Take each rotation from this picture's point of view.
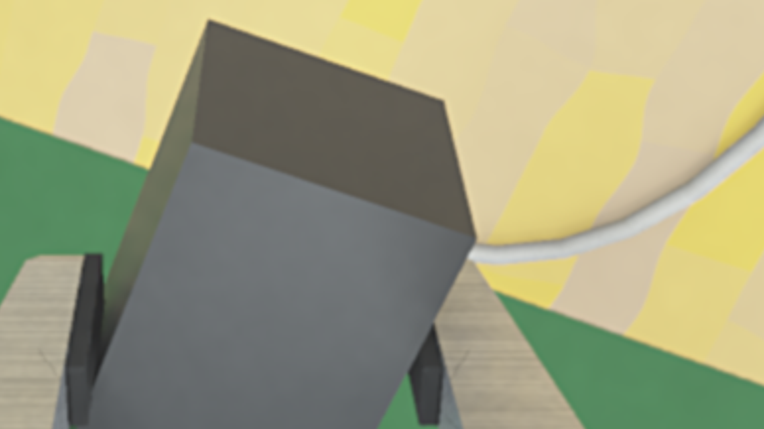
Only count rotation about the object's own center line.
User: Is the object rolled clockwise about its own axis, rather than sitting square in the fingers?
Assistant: yes
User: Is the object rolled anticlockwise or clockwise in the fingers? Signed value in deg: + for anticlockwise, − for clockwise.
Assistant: -20
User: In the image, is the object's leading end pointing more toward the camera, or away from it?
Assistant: away
